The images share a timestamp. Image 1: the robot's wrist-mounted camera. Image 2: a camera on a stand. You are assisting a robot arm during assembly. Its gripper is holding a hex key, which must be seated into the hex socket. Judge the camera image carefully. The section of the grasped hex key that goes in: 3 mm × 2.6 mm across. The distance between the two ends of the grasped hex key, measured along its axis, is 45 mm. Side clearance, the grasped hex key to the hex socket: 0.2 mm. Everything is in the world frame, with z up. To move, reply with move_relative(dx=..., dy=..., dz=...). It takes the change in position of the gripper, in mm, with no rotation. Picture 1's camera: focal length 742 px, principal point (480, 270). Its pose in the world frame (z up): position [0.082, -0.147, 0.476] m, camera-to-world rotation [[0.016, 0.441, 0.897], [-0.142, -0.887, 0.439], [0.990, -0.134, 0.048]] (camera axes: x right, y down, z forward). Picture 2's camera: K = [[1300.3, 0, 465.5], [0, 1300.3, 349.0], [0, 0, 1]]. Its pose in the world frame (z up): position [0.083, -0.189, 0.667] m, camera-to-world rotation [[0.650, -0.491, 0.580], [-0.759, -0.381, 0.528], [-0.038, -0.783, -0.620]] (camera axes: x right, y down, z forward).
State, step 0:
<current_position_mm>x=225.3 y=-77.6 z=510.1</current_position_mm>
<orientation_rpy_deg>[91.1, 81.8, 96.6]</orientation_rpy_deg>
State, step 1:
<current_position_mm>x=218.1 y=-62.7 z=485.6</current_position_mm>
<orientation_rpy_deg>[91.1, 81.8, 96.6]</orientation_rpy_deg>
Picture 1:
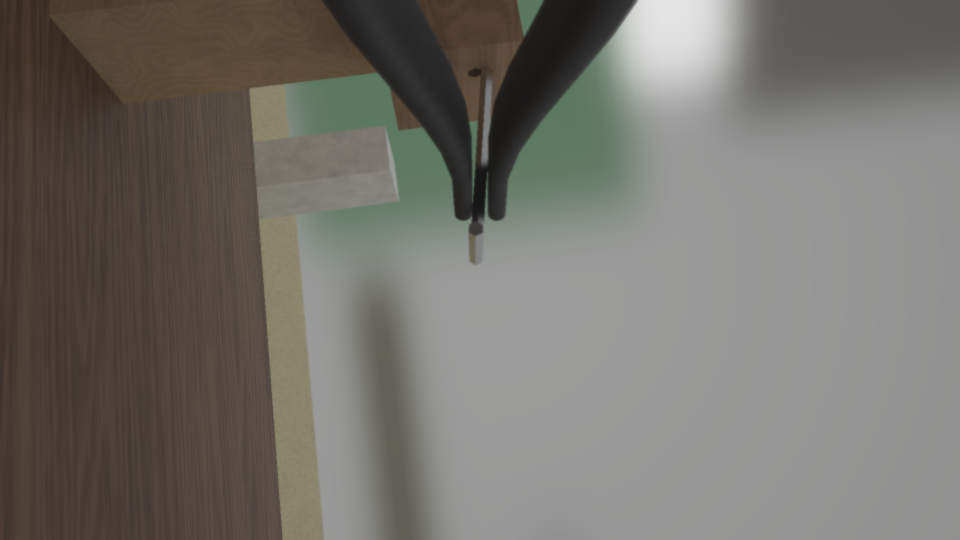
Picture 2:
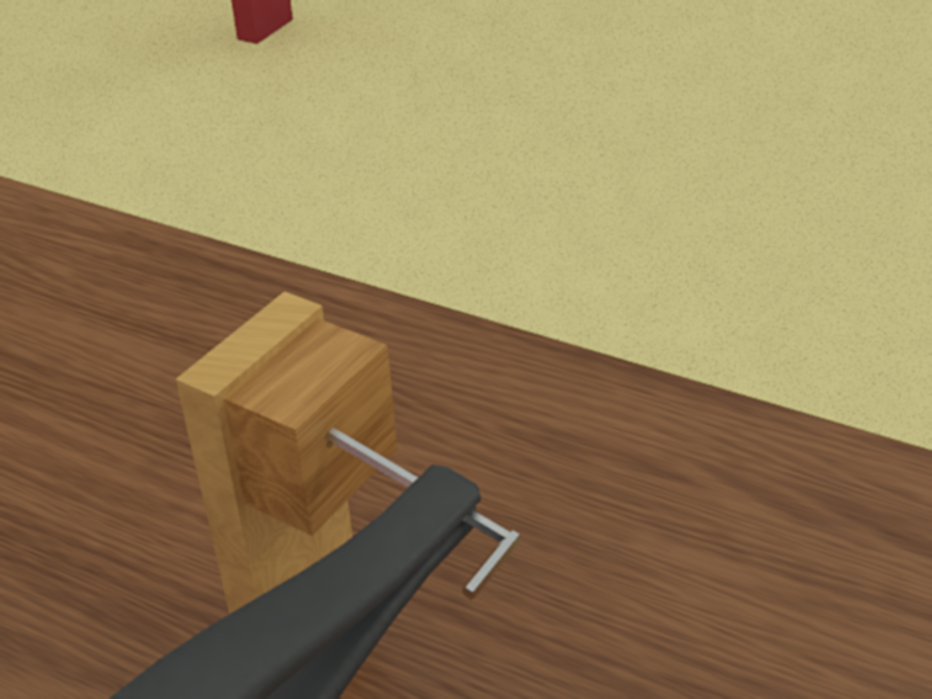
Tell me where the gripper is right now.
x=218.1 y=-62.7 z=485.6
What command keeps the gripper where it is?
move_relative(dx=0.0, dy=0.0, dz=0.0)
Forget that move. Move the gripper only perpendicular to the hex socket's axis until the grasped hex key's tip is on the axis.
move_relative(dx=0.6, dy=0.1, dz=-2.6)
